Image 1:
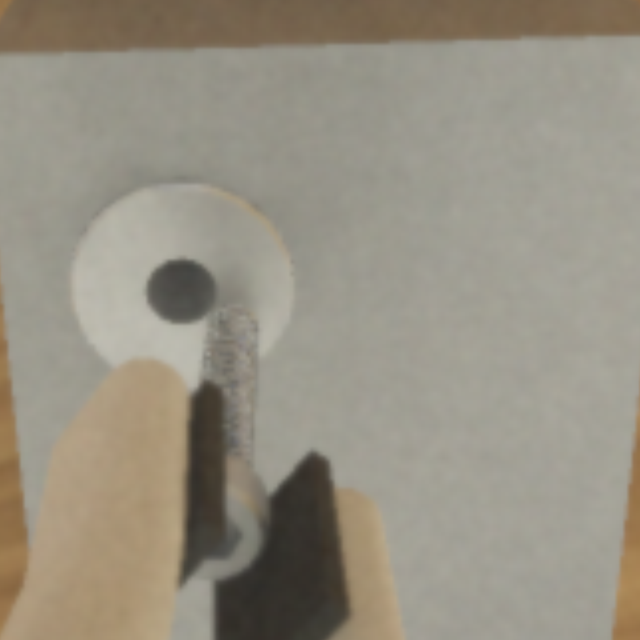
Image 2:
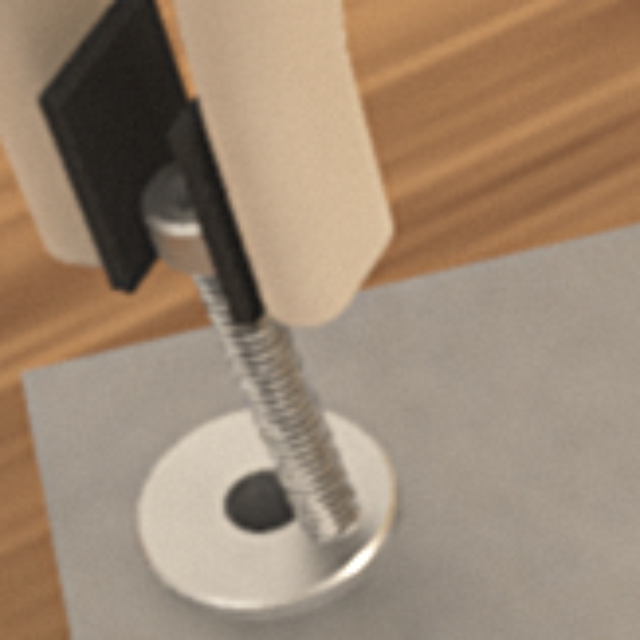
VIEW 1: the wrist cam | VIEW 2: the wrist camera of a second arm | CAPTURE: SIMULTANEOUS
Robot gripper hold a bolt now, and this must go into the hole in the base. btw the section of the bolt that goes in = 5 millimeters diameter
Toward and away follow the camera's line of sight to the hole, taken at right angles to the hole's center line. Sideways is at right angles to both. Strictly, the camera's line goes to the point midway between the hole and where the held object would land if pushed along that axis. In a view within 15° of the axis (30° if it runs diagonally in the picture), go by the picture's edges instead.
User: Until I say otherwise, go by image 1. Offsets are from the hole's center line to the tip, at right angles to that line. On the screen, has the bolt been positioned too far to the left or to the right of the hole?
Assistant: It has been positioned too far to the right.

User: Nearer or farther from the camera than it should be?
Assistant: farther

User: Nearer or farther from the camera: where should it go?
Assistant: nearer

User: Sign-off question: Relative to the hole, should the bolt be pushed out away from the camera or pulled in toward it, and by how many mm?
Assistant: In toward the camera, 3.4 mm

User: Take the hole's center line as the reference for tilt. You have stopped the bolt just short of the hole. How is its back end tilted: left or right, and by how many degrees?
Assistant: Left, 3.2°

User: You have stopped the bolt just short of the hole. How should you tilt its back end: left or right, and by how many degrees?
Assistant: Right, 3.2°

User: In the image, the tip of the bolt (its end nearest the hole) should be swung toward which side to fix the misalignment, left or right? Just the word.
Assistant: left
